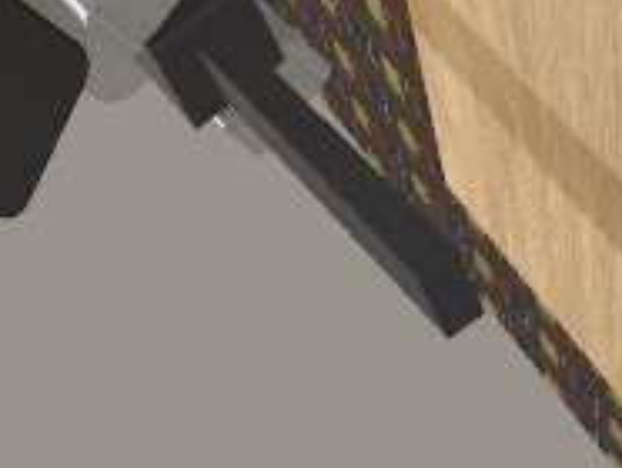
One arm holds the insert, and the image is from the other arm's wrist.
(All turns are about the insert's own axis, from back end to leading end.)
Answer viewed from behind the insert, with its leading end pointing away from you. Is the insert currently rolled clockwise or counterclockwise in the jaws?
Counterclockwise
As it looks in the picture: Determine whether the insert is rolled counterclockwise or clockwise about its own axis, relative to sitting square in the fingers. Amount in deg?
Clockwise, 17.5°
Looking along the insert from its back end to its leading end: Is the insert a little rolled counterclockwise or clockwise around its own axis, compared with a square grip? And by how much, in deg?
Counterclockwise, 17.5°
